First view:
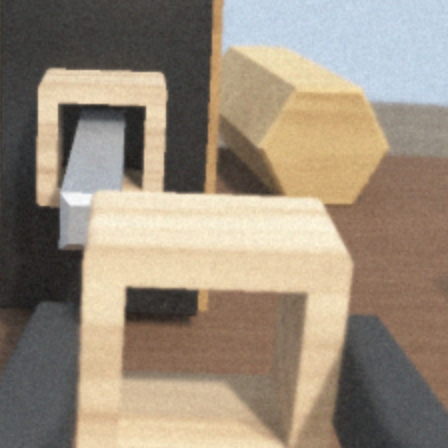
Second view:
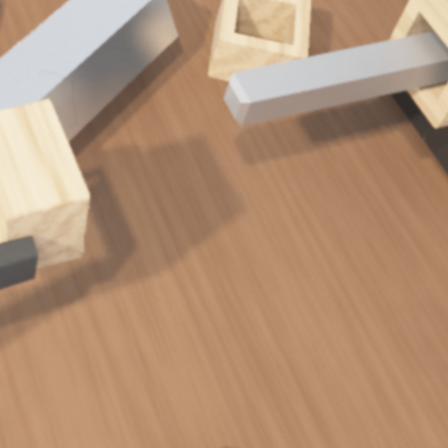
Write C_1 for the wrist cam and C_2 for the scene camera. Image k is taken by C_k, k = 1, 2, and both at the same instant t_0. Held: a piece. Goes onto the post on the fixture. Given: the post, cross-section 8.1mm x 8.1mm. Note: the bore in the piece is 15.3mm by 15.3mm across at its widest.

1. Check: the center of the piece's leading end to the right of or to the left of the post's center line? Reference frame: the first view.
Right
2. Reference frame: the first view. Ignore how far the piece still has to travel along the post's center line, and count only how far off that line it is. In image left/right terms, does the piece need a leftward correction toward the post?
Yes
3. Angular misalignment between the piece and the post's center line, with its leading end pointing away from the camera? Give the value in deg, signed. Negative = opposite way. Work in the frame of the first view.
-2
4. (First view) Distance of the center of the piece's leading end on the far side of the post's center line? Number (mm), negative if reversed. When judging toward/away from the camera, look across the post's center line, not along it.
-5
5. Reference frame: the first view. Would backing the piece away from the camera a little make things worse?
No
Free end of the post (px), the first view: (89, 225)
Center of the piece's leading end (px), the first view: (201, 302)
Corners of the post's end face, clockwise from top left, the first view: (69, 204), (110, 206), (108, 245), (68, 243)
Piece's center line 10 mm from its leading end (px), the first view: (207, 347)
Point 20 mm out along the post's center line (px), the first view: (81, 275)
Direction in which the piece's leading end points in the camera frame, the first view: [0.13, -0.31, 0.94]
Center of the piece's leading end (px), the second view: (66, 178)
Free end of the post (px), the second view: (232, 100)
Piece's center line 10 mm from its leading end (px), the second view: (15, 191)
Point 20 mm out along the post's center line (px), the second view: (142, 119)
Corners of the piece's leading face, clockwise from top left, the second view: (49, 96), (90, 196), (82, 259), (45, 163)
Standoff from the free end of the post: 41 mm
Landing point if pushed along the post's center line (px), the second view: (265, 133)
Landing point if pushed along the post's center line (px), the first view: (185, 190)
